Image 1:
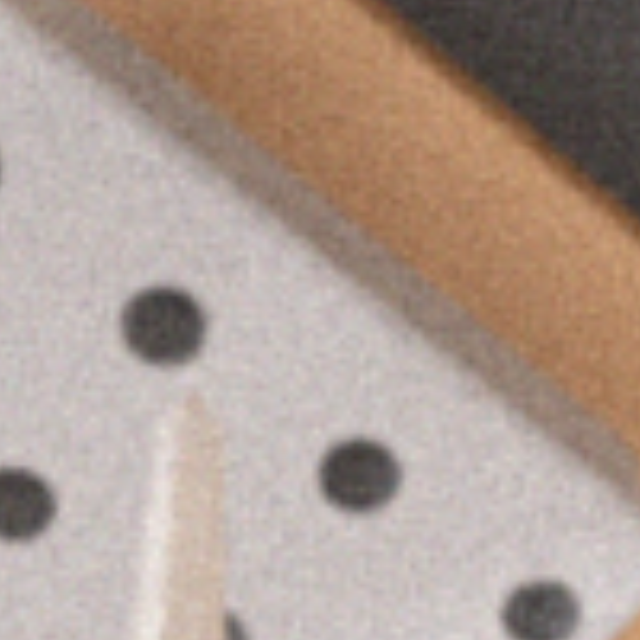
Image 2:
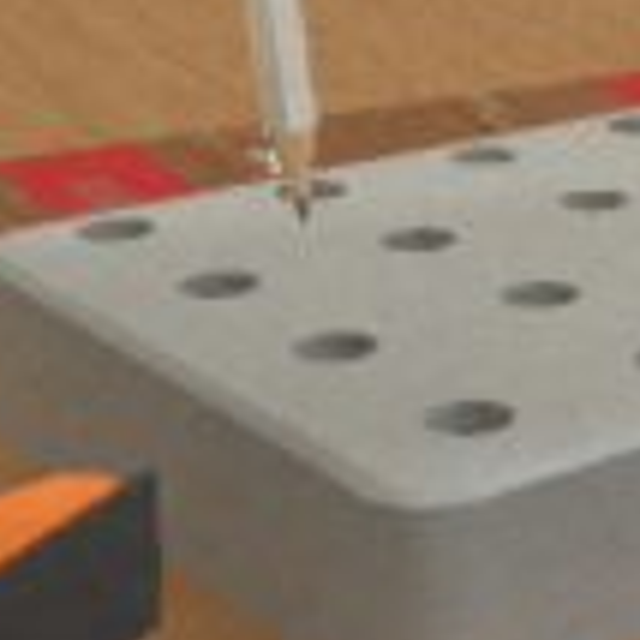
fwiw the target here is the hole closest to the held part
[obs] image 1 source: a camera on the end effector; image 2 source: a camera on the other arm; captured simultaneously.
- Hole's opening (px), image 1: [164, 327]
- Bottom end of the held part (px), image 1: [193, 397]
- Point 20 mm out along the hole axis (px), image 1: [148, 383]
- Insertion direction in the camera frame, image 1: [-0.02, -0.39, 0.92]
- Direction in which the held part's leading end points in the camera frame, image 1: [-0.09, -0.30, 0.95]
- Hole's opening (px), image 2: [335, 346]
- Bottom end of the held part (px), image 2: [304, 220]
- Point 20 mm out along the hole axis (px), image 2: [330, 206]
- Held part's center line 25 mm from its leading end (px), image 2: [278, 46]
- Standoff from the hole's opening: 16.7 mm
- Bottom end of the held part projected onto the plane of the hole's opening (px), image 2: [308, 336]
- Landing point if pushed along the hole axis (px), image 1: [203, 350]
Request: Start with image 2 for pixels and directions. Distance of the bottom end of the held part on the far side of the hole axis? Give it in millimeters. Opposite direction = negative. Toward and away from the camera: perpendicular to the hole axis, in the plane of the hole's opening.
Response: 4.7
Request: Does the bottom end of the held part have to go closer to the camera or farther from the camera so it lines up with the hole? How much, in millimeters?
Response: Closer, 4.7 mm
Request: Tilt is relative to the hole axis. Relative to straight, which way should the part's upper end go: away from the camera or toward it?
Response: Its upper end should go away from the camera.
